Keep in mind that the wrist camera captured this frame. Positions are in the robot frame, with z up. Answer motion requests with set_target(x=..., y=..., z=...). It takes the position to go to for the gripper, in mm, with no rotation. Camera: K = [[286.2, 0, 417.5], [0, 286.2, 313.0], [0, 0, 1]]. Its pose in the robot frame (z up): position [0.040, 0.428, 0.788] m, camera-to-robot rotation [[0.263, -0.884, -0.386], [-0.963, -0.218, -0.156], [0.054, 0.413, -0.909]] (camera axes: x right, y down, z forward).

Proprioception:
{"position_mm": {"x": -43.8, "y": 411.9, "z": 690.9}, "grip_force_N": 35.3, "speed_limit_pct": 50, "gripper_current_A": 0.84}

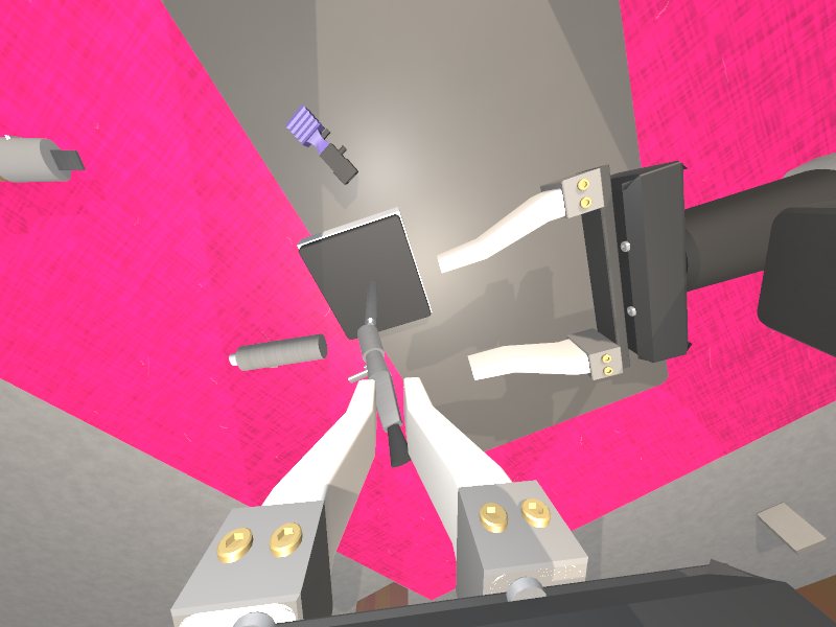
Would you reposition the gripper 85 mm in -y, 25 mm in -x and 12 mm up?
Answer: set_target(x=-68.8, y=326.9, z=702.9)
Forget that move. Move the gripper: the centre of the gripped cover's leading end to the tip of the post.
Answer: set_target(x=-44.0, y=411.1, z=681.3)
